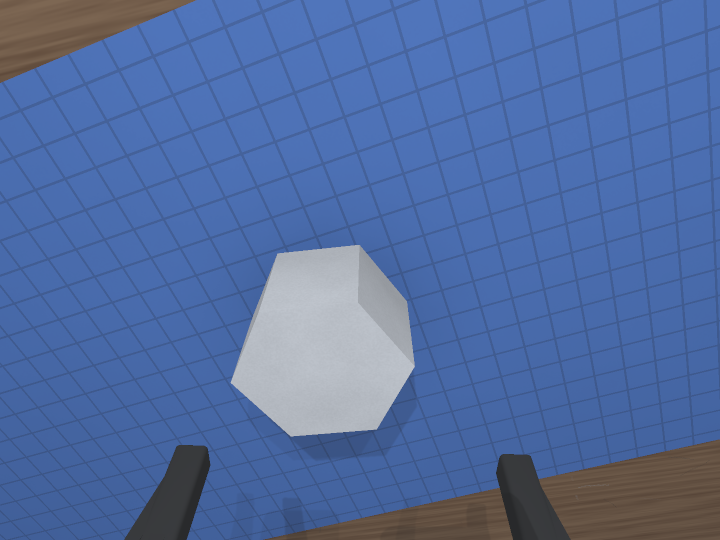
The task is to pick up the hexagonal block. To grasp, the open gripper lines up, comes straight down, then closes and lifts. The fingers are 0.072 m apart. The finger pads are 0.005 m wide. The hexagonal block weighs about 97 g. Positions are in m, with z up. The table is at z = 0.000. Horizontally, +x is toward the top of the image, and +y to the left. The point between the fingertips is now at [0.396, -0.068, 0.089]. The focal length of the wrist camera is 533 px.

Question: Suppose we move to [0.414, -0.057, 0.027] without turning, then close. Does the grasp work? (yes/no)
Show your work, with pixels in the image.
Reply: Open fingertips: [218, 272] and [433, 278]
Their height above the table: 0.027 m
Way in: clear.
The fingers overlap it by 0.014 m from their tips.
They meet a corner or a slope.
That's too steep for friction to hold.
Answer: no

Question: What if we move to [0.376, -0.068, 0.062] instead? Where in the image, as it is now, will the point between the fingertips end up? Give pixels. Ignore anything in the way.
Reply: [355, 434]

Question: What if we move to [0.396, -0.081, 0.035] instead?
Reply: [394, 332]
